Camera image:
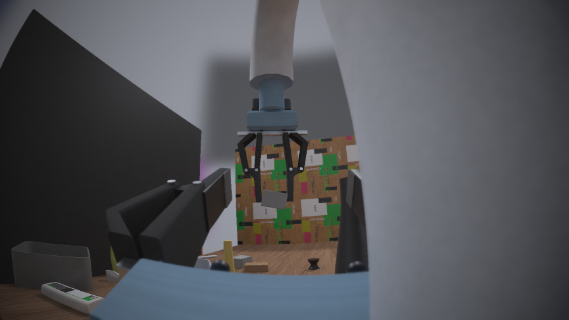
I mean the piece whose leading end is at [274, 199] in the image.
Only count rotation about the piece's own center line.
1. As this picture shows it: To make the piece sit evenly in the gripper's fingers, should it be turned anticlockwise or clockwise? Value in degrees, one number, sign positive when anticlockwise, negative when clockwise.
12
